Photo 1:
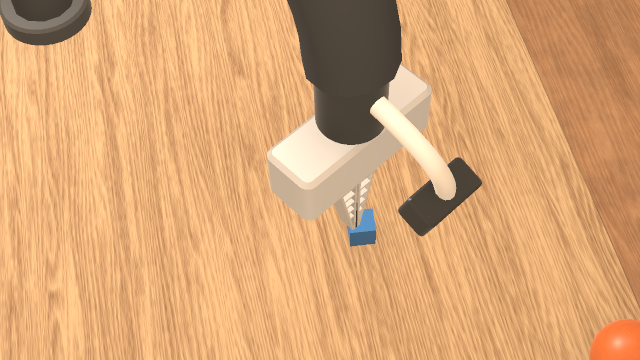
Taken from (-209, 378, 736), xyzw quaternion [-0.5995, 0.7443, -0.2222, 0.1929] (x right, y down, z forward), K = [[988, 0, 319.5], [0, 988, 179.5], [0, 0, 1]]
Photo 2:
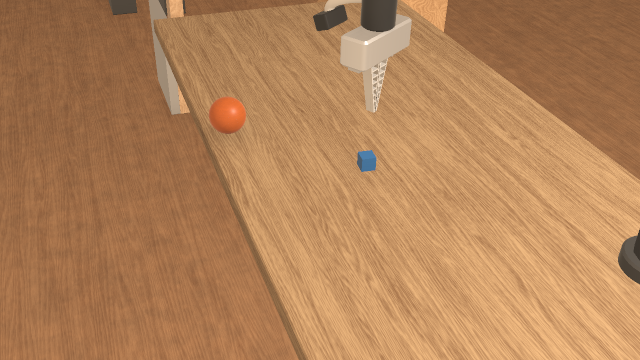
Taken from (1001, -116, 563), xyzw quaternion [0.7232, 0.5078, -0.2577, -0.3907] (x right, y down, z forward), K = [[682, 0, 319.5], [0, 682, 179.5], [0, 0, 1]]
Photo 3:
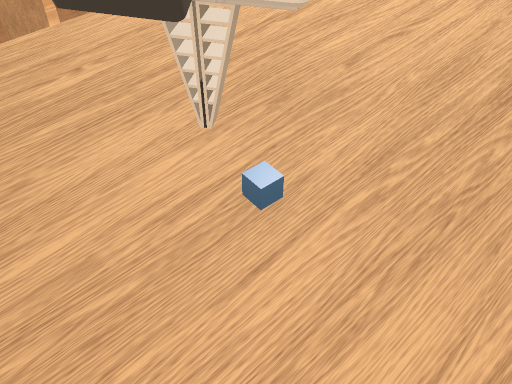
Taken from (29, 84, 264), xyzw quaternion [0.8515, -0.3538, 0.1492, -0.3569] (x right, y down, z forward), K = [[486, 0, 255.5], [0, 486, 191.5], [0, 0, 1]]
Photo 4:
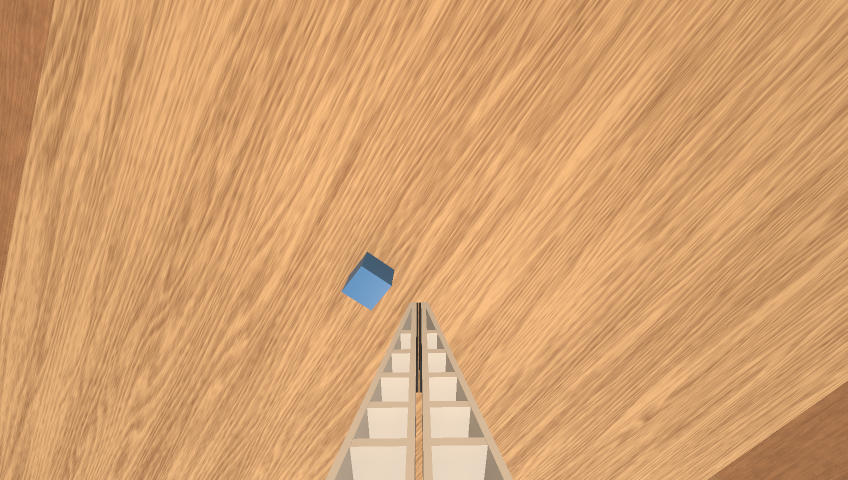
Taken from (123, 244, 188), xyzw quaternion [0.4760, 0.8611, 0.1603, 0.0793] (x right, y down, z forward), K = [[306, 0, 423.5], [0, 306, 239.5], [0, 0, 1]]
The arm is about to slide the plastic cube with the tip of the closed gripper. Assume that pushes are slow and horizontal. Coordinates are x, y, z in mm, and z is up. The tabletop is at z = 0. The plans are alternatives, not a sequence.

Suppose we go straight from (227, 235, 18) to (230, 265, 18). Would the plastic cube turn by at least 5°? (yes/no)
yes

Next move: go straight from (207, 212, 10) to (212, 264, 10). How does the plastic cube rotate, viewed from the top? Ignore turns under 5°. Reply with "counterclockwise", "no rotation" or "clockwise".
clockwise

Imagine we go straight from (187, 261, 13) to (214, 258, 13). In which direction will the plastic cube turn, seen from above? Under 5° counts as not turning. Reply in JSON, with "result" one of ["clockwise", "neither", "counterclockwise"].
{"result": "counterclockwise"}
